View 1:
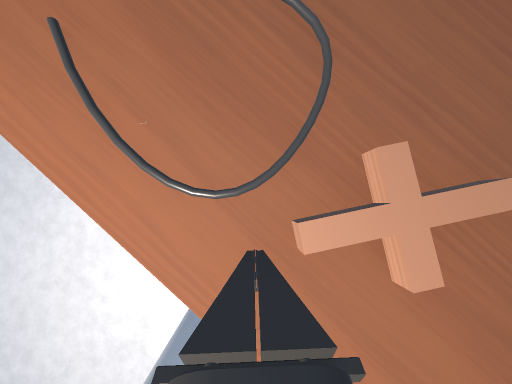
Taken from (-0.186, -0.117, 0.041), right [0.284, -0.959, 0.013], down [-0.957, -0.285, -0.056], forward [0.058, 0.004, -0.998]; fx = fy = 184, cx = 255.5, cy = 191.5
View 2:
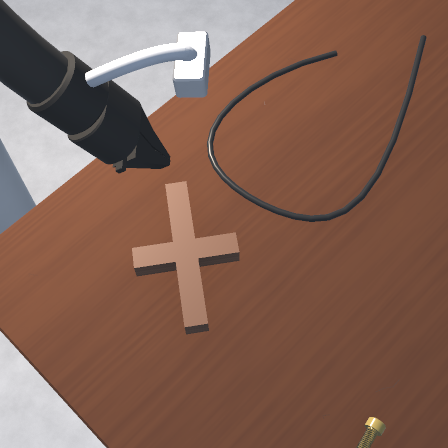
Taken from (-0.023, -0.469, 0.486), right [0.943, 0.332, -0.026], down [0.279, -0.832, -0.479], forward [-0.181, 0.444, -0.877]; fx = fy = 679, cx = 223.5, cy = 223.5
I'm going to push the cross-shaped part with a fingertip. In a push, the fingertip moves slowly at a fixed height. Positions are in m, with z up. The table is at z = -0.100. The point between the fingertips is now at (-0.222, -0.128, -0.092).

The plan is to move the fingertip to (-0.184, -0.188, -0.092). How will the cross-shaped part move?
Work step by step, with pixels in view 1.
The push goes from (255, 255) to (349, 228).
In view 1, it goes mostly right.
The center of mass is at (399, 214).
The push's line passes through the center of mass.
Pushing right, through the center of mass, slides it with almost no turn.
Answer: It slides along with almost no turn.

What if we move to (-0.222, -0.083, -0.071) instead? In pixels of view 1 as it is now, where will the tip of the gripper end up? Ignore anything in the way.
(183, 243)

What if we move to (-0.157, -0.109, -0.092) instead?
(254, 160)

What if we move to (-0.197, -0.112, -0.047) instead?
(237, 222)

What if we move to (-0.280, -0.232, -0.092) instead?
(375, 381)
